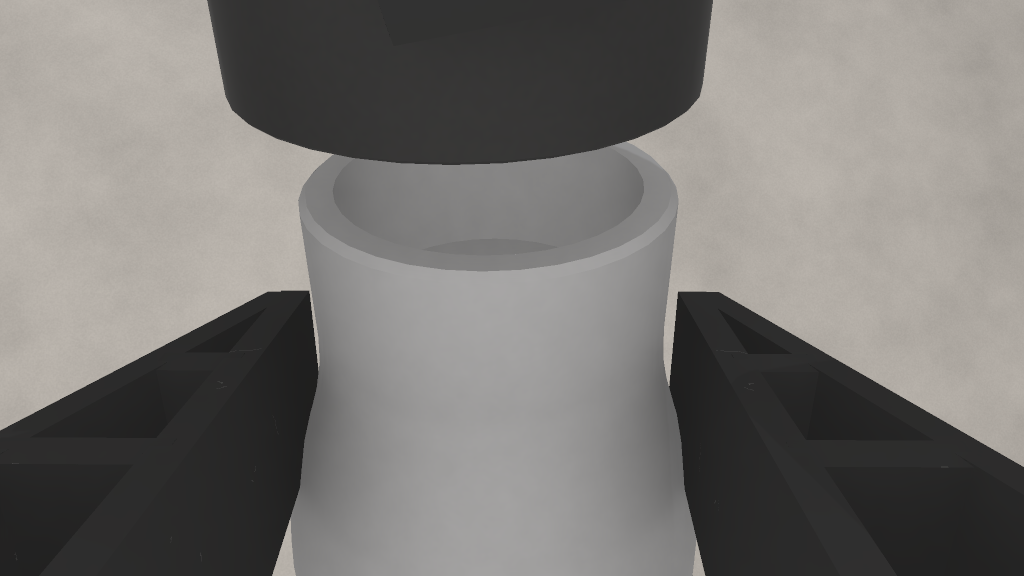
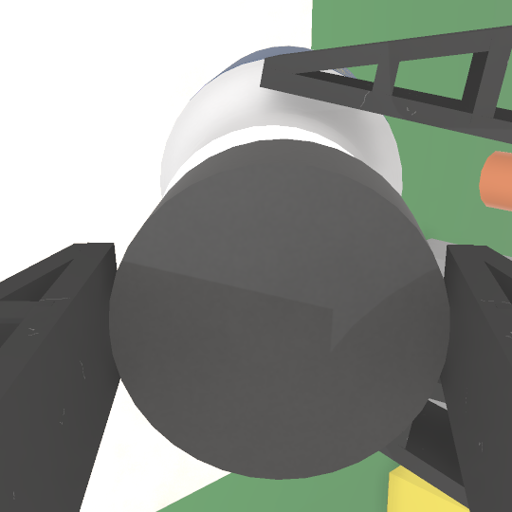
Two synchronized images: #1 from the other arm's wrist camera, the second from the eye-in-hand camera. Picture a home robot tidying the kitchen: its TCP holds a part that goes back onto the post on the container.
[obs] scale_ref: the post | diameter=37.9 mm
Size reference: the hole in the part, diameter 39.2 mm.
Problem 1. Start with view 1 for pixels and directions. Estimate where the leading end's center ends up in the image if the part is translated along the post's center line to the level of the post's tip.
(470, 189)
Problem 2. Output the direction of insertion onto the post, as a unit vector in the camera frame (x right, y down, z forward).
[0.00, 0.85, 0.53]
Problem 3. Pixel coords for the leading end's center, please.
(466, 73)
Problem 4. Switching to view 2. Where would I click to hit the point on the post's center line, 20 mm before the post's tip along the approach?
(267, 289)
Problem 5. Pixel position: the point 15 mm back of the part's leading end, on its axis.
(280, 323)
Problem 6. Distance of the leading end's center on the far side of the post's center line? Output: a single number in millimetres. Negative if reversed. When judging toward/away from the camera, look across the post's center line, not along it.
2.0
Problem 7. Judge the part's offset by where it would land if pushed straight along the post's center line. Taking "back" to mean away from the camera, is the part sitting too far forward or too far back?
too far back
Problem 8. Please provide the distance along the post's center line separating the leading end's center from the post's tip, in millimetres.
11.5 mm
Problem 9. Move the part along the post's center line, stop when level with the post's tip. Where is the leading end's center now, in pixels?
(285, 258)
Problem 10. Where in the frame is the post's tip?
(273, 245)
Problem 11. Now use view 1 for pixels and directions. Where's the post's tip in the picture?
(489, 179)
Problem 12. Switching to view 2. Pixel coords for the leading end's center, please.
(283, 282)
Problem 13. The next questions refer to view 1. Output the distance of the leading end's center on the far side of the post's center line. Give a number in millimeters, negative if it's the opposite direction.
-2.2
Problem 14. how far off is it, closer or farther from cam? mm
closer, 2.2 mm
